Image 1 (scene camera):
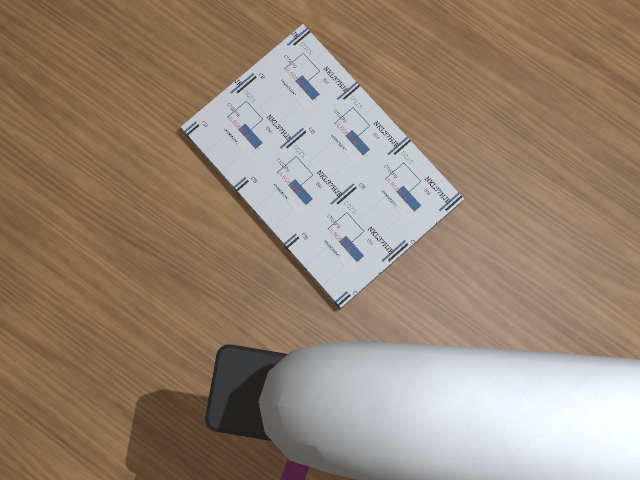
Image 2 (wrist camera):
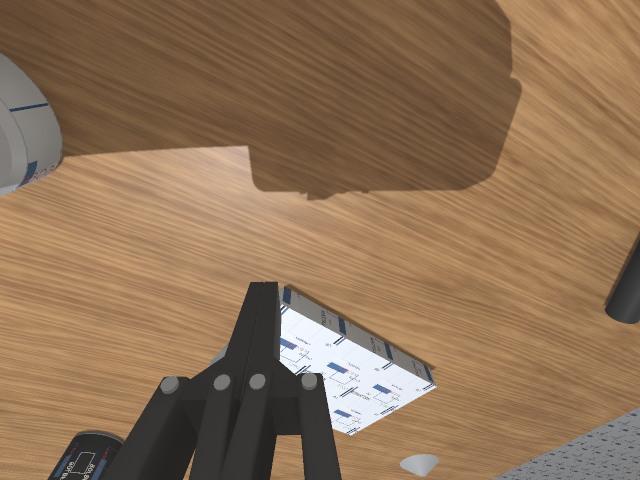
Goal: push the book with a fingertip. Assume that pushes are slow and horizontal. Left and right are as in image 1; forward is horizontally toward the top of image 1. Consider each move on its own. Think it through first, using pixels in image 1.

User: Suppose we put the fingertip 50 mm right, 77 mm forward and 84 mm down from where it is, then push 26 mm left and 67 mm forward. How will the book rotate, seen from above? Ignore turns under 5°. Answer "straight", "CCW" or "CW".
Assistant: Center of mass: [321, 165]
Path: [379, 308] to [348, 230]
The line of the push goes through the center of mass.
That leaves almost no lever to turn it.
Answer: straight

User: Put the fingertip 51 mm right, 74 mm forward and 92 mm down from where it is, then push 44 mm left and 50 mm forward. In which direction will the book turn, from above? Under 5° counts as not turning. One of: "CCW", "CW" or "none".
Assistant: Center of mass: [321, 165]
Path: [379, 312] to [327, 253]
Looking along the push, its line passes 46 mm left of the center of mass.
Pushing on the left turns it clockwise.
Answer: CW

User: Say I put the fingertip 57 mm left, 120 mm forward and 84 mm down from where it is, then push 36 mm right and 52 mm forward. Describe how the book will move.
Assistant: Center of mass: [321, 165]
Path: [252, 257] to [294, 197]
Looking along the push, its line passes 3 mm left of the center of mass.
That leaves almost no lever to turn it.
Answer: It slides along with almost no turn.

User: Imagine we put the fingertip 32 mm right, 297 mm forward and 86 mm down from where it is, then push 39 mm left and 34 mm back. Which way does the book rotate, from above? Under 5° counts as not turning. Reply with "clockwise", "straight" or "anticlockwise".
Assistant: Center of mass: [321, 165]
Path: [356, 58] to [312, 96]
Looking along the push, its line passes 52 mm right of the center of mass.
Pushing on the right turns it counterclockwise.
Answer: anticlockwise
